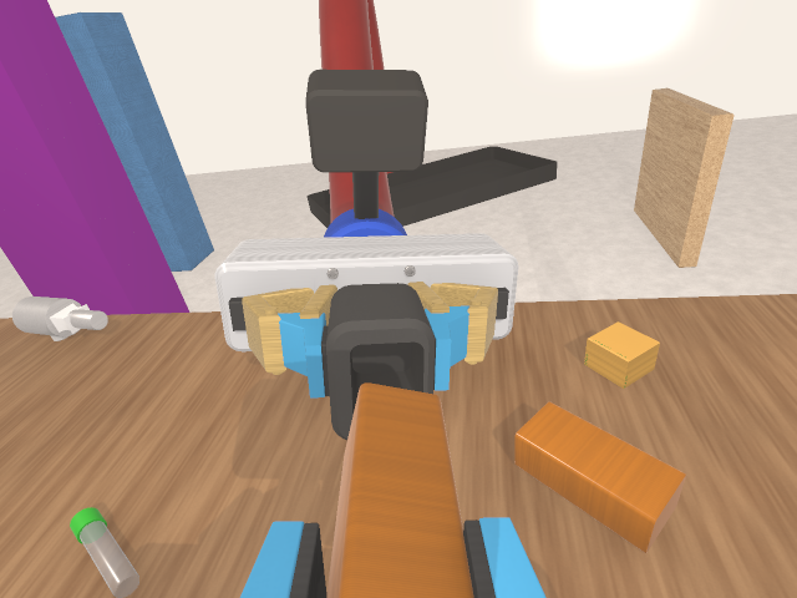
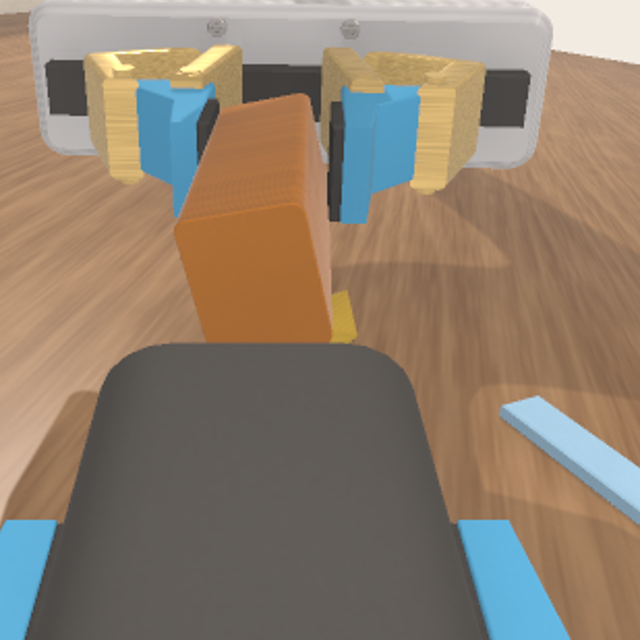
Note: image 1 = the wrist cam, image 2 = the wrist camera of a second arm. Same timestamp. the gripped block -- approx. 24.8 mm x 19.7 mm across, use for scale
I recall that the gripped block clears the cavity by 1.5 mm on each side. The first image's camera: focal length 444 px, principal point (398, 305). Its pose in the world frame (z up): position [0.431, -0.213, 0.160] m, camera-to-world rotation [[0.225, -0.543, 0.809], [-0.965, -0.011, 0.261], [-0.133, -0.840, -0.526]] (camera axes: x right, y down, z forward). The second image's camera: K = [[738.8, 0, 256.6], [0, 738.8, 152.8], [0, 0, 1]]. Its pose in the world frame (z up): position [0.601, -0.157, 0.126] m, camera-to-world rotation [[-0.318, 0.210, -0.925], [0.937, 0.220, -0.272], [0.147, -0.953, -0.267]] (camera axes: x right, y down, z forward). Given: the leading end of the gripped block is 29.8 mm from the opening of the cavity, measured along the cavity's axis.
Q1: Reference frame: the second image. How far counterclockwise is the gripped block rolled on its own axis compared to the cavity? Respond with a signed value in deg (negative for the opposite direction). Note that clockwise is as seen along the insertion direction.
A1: -13
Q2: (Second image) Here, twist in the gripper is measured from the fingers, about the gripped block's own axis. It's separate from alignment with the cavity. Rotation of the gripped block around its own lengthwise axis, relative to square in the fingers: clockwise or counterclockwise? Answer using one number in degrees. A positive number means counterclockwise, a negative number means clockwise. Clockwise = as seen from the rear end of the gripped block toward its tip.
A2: -13
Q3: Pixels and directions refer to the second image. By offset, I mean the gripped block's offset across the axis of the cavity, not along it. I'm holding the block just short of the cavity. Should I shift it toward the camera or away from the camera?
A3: I should shift it away from the camera.
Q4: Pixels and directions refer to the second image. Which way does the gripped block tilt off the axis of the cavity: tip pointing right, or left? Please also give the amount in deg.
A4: 5 deg left
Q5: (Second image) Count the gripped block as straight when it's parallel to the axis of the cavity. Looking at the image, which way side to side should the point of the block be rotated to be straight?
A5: Right
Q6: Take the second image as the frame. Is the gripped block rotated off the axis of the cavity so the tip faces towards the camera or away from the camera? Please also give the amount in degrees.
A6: 2 deg towards
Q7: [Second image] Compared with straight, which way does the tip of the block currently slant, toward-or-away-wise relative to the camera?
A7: Toward the camera
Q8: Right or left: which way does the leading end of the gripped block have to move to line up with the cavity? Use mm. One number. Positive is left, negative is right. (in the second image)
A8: 1.3
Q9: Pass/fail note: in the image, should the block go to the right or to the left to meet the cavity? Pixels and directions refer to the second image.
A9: To the left
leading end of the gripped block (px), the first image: (390, 428)
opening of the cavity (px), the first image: (387, 382)
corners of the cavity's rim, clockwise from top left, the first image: (349, 345), (424, 341), (422, 417), (353, 421)
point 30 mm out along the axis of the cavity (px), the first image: (396, 447)
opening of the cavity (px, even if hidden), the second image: (241, 475)
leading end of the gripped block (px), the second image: (254, 285)
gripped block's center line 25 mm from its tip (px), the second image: (265, 211)
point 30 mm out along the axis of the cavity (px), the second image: (245, 316)
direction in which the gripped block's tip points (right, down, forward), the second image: [-0.08, 0.37, -0.92]
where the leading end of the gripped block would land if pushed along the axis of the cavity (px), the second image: (253, 437)
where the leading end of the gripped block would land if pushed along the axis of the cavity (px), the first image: (382, 367)
